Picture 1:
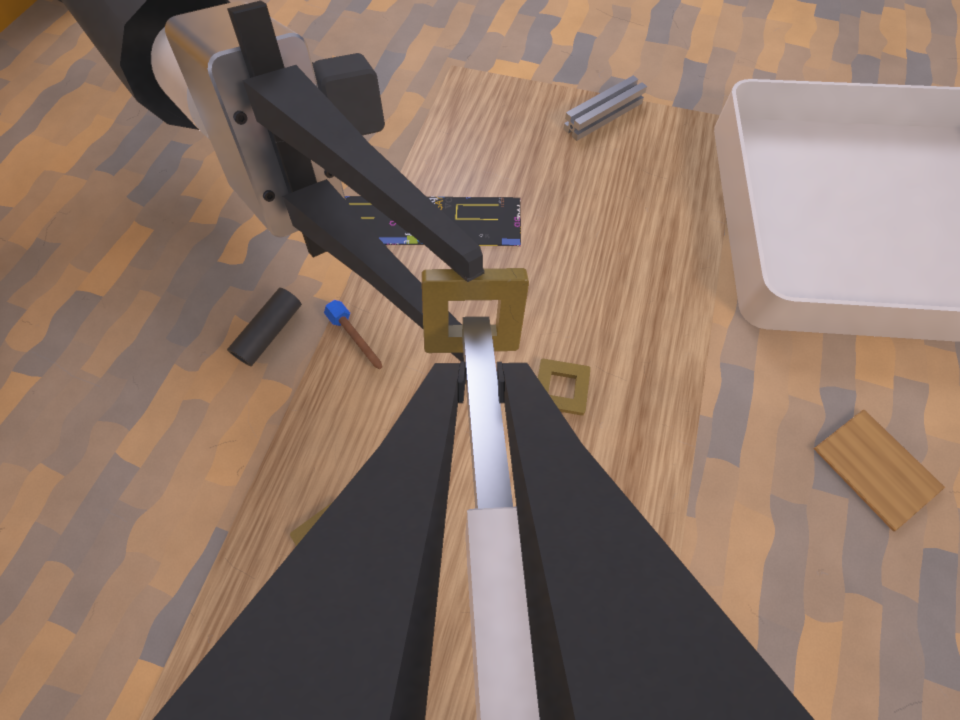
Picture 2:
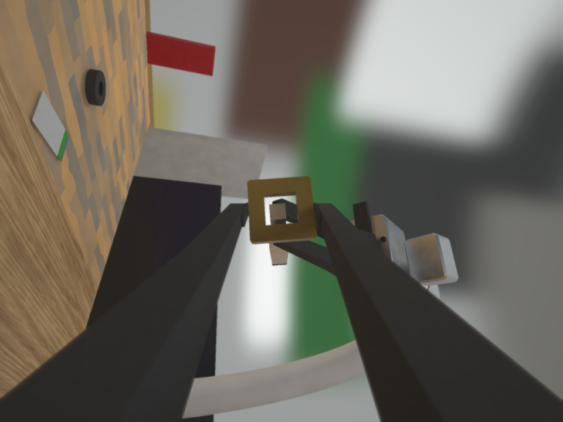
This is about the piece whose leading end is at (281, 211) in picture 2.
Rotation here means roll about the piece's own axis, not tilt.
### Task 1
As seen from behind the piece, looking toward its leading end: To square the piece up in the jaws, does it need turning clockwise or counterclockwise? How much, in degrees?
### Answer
clockwise, 4°
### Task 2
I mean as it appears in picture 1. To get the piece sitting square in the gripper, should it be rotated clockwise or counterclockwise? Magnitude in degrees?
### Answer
counterclockwise, 4°
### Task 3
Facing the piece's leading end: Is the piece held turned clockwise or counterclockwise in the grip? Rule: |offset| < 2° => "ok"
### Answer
clockwise
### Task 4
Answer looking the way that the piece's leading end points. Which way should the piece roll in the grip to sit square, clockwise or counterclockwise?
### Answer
clockwise
